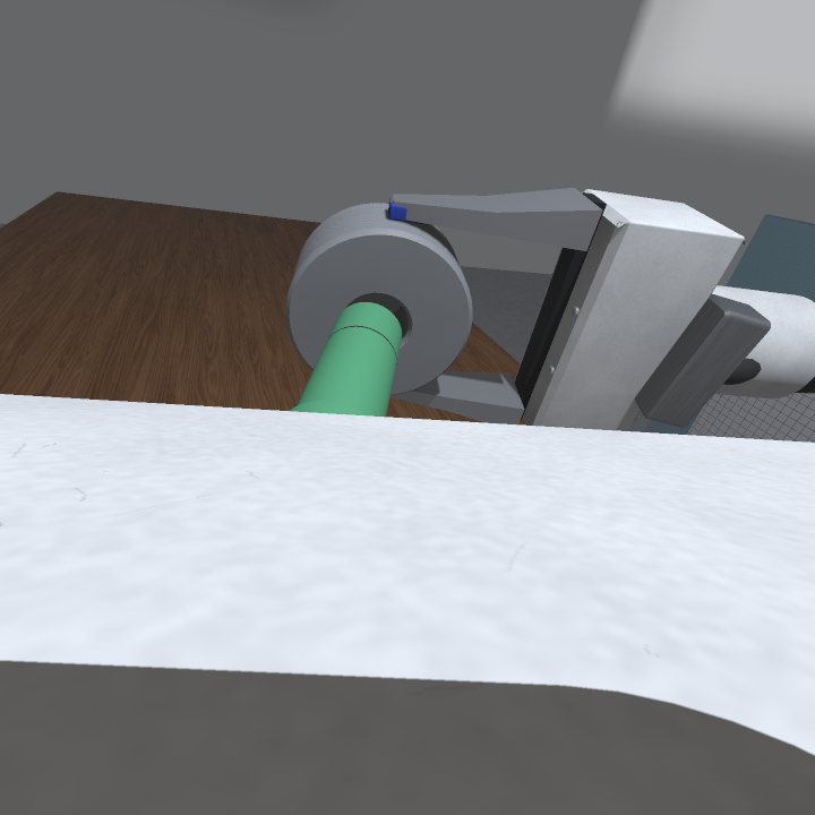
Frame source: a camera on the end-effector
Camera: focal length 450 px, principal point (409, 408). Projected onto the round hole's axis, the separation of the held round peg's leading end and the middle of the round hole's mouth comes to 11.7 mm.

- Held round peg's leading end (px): (368, 333)
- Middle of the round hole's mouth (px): (376, 326)
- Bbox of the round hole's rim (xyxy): [344, 296, 408, 353]
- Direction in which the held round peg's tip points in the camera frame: [0.09, -0.61, 0.78]
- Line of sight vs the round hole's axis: 29°
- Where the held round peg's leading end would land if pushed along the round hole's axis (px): (368, 320)

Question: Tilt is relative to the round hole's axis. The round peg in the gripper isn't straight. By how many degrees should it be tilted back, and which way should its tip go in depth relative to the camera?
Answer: 2°, tip toward the camera

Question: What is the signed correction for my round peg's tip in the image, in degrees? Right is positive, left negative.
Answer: -9°

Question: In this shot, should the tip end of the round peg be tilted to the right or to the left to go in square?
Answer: It should be tilted to the left.

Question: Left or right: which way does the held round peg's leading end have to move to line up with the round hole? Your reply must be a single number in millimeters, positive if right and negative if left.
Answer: 3.7

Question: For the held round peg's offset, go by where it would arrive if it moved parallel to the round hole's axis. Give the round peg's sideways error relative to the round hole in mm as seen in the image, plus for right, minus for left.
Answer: -3.7 mm

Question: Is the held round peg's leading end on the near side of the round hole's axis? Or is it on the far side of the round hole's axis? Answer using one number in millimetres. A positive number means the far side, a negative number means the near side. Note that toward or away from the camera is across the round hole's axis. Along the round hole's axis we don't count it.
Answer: -2.9
